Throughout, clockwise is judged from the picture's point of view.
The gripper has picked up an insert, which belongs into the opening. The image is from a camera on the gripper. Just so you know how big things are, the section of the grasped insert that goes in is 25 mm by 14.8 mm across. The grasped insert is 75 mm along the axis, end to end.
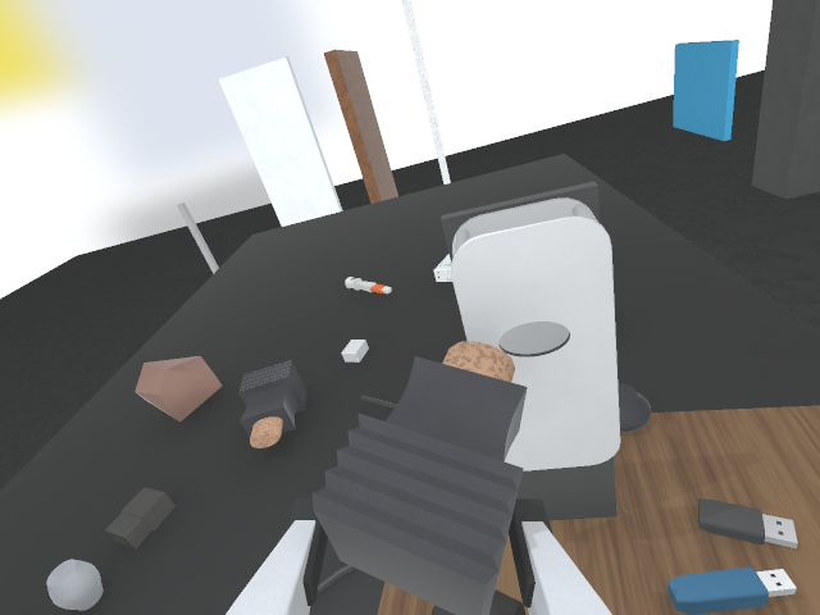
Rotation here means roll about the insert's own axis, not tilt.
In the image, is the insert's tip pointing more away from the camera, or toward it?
away
